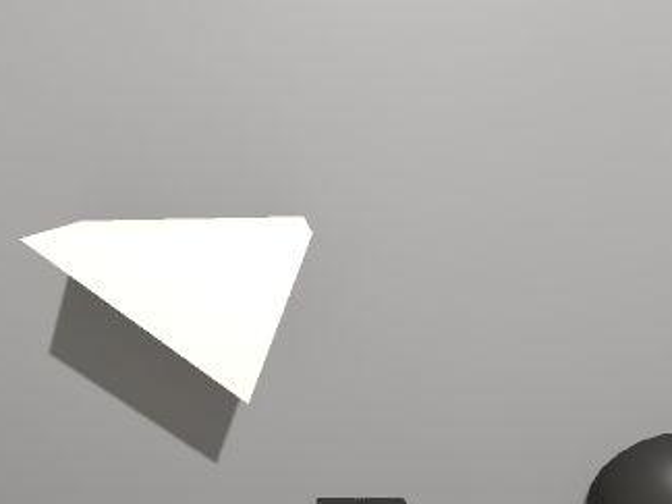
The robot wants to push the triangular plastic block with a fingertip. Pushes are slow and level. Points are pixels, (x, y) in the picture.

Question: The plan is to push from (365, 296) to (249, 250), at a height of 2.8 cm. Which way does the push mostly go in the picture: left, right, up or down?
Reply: left

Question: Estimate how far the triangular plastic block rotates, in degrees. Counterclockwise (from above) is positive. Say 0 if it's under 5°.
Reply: 27
